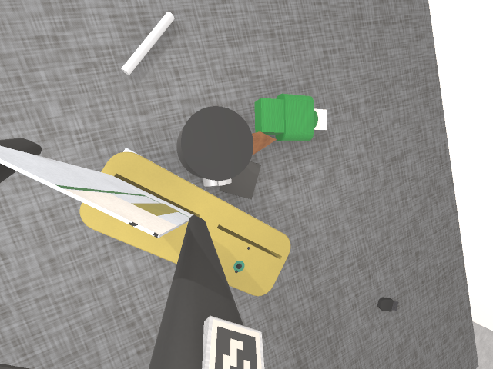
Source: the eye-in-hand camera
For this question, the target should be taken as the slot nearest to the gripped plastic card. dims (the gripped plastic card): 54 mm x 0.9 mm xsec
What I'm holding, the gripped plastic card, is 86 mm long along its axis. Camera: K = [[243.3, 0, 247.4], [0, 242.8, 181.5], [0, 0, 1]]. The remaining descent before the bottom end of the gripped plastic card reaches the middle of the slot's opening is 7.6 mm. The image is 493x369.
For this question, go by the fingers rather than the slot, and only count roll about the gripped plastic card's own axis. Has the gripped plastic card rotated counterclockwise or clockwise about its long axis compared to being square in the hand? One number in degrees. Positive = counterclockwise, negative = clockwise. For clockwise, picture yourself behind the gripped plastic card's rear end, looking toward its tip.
0
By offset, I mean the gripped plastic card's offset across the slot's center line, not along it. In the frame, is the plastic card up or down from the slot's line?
It's up from the line in the frame.
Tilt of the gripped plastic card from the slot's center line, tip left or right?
Right
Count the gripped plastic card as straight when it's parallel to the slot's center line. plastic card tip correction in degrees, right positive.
-14
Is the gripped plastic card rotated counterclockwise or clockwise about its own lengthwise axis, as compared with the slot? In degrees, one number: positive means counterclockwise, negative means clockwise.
+2
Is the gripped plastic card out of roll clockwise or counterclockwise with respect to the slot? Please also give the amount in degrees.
Counterclockwise, 2°
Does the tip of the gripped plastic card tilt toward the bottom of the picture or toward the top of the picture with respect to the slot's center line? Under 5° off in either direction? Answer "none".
Down
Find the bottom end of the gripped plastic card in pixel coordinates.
[153, 196]
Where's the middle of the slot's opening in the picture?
[159, 197]
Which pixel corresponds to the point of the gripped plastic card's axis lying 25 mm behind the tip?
[139, 194]
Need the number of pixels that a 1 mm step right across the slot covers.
1.7
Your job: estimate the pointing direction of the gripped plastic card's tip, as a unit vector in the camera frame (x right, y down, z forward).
[-0.11, 0.09, 0.99]
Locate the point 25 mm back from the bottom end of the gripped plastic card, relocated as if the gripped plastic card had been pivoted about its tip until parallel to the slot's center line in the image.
[152, 202]
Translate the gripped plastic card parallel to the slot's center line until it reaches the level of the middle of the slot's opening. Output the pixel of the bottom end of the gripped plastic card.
[153, 195]
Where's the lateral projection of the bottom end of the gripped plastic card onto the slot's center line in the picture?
[159, 198]
